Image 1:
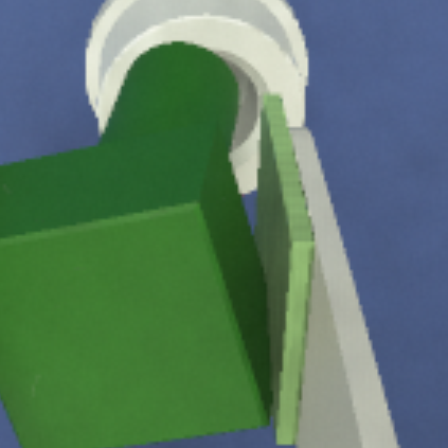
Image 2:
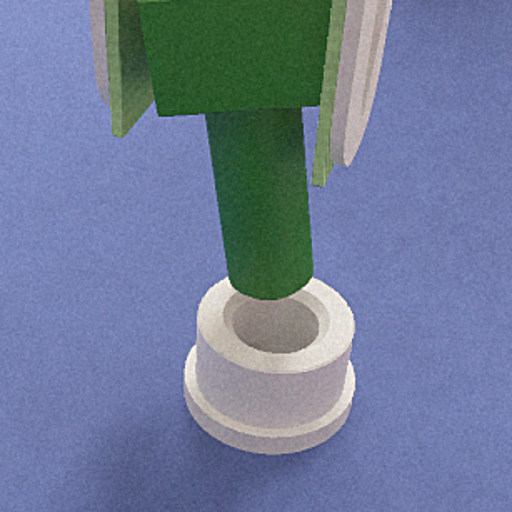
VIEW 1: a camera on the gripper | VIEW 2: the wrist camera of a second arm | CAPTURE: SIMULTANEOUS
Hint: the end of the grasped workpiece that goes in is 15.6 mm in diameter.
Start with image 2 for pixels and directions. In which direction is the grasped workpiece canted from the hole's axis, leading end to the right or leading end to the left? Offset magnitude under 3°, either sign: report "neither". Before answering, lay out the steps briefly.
Leading end at (271, 280)
50 mm back along its center line: (242, 14)
If it were straight, that would be at (298, 19)
The difference has a component of 55.9 px to the left
At about 6.72 px/mm, that's 55.9 / 6.72 = 8.3 mm
Its back end leans asin(8.3 / 50) = 10° that way, so its leading end points to the right
So: Right

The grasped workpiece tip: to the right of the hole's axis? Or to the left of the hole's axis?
Left

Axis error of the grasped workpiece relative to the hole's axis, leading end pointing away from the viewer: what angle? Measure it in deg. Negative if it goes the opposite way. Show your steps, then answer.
If it were straight, the grasped workpiece would be seen about 51° from end-on
It's seen about 53° from end-on
Its back end leans 53 - 51 = 2° away from the viewer, so its leading end points toward the viewer
So: -2

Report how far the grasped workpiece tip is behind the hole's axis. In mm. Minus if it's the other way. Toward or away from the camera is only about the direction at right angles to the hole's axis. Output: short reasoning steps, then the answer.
Image 2: leading end at (271, 280), hole at (276, 316)
Image 1: leading end at (182, 90), hole at (202, 113)
Let g be the gap along the axis, d the offset away from image 2's camera, and s the offset to the right in image 2
s ≈ -1.6 mm
In image 2 it looks 6.5 mm out along the axis: 0.75 g + 0.66 d = 6.5
In image 1 it looks -3.4 mm out along the axis: 0.43 g - 0.9 d - 0.09 s = -3.4
Solving: g = 3.7 mm, d = 5.7 mm
So: 5.7
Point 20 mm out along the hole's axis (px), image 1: (210, 182)
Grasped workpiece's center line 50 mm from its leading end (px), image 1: (119, 297)
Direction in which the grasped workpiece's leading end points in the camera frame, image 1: [0.17, -0.46, 0.87]
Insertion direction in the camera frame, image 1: [0.00, -0.45, 0.89]
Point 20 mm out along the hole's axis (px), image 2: (286, 227)
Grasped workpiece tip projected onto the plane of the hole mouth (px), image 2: (270, 295)
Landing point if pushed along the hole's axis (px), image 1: (181, 79)

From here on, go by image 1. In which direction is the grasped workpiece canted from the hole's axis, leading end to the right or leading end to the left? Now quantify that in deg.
Right, 10°

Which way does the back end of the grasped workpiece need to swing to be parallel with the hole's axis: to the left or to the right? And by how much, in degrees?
Right, 10°
